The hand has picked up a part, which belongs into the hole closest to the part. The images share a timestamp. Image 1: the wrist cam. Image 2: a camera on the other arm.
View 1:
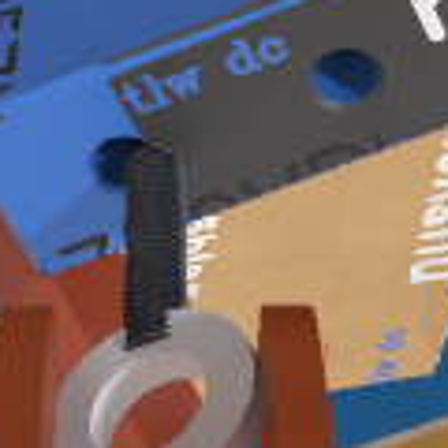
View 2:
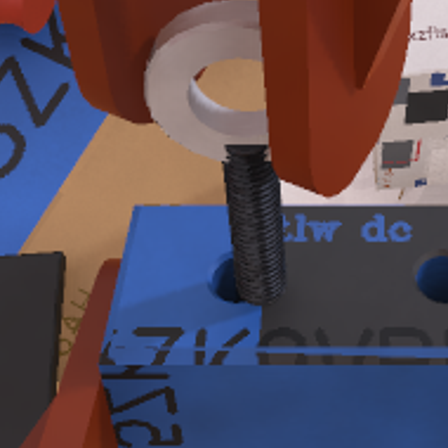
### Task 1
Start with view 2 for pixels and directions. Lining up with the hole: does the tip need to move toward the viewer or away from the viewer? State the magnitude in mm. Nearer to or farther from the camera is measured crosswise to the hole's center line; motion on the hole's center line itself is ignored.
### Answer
1.3 mm away
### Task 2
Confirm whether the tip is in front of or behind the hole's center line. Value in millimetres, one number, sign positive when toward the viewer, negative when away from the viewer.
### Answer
1.3
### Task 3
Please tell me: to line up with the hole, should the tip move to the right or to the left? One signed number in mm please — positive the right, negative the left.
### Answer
-1.7
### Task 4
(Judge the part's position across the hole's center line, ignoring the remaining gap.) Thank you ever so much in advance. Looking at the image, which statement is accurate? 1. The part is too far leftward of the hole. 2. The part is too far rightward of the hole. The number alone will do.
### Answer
2
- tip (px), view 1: (155, 167)
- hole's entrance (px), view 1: (123, 165)
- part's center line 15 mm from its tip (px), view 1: (156, 334)
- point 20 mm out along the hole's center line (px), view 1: (119, 398)
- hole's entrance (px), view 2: (238, 276)
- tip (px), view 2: (261, 285)
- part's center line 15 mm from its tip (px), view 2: (249, 150)
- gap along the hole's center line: 0.2 mm
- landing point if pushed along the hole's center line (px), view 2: (262, 286)
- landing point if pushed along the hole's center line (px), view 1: (155, 166)
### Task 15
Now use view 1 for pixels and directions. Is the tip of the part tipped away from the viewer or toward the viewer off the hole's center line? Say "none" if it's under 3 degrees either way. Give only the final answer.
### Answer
none
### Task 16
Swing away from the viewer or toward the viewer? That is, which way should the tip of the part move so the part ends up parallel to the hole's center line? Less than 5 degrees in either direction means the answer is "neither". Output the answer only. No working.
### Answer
neither
